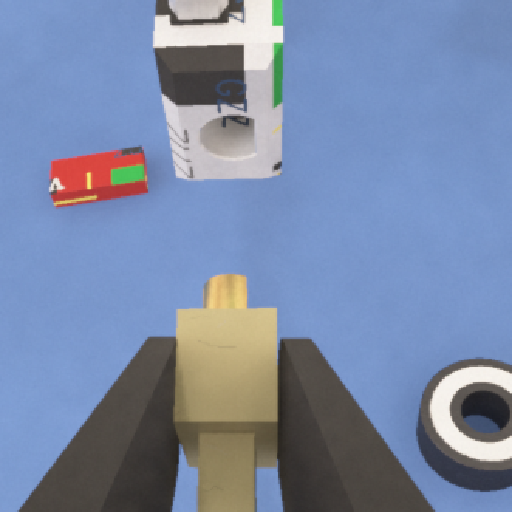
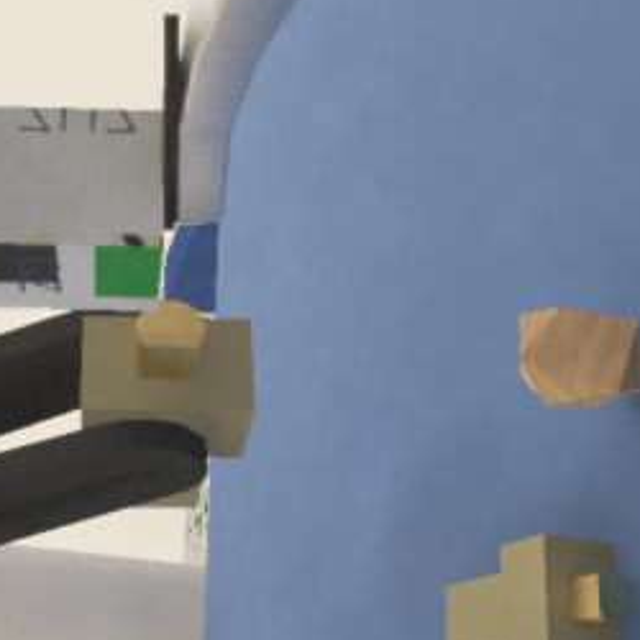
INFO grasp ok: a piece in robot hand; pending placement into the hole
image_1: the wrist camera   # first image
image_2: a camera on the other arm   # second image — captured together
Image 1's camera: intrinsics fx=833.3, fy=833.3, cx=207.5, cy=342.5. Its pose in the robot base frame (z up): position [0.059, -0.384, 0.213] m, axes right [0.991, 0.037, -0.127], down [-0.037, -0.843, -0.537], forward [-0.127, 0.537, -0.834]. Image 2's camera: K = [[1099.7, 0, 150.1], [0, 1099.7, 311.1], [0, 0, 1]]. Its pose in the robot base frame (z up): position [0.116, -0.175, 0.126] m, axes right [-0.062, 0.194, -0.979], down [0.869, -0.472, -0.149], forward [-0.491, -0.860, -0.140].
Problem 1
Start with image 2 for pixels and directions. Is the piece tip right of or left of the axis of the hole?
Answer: Right
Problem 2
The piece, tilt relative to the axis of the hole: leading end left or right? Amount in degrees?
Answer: 0 deg
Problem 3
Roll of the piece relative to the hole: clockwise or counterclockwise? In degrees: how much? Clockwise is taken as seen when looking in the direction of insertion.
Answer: 0 deg
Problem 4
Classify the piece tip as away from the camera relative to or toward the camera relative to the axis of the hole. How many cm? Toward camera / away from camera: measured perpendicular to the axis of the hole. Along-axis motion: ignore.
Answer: 0.1 cm away
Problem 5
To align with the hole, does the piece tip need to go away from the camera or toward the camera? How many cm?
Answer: 0.1 cm toward
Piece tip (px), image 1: [231, 286]
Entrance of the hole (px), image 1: [233, 138]
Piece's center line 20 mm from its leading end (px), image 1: [229, 400]
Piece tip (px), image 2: [171, 329]
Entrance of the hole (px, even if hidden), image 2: [45, 263]
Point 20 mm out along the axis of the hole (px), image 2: [51, 341]
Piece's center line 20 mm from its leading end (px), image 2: [164, 392]
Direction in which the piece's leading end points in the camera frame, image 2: [0.04, -0.49, -0.87]
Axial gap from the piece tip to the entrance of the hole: 1.8 cm
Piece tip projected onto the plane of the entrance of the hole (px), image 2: [180, 259]
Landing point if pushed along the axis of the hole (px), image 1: [231, 196]
